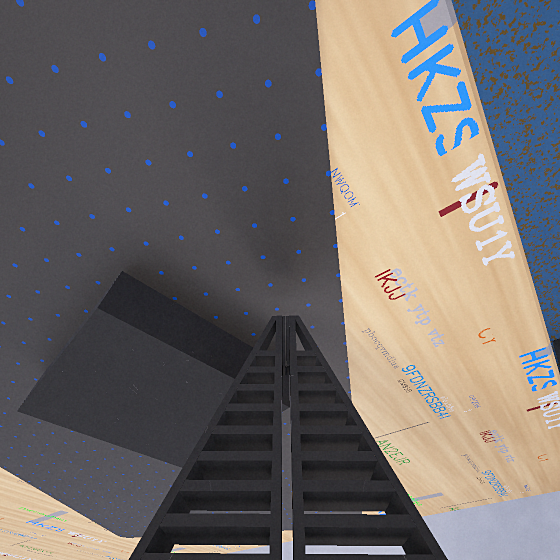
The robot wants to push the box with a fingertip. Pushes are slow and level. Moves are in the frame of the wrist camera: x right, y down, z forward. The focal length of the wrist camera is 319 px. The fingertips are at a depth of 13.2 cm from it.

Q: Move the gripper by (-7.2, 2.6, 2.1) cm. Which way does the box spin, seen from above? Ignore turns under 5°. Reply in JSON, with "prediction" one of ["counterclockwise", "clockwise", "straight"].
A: {"prediction": "counterclockwise"}

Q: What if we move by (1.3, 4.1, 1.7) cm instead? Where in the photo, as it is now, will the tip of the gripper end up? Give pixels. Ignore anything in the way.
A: (313, 404)
